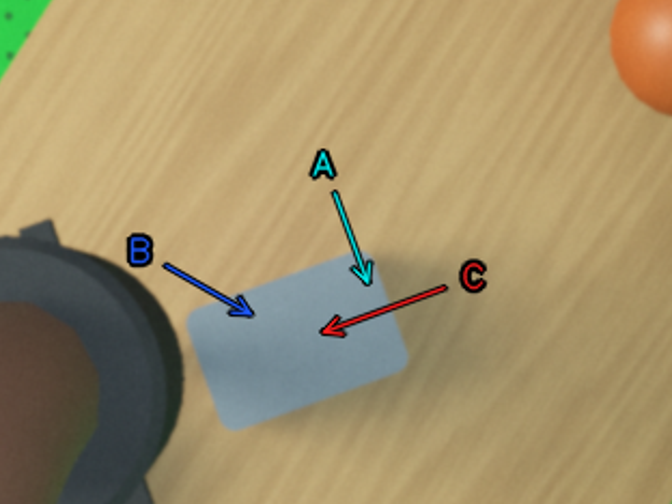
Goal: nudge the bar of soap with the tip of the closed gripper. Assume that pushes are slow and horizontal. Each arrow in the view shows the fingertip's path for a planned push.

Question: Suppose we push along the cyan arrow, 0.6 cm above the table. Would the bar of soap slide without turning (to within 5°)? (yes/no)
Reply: no

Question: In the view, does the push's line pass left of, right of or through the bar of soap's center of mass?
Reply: Right of it

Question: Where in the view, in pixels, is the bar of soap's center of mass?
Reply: [296, 339]

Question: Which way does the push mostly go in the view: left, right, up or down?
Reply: down

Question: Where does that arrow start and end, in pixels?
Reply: From [334, 192] to [367, 282]
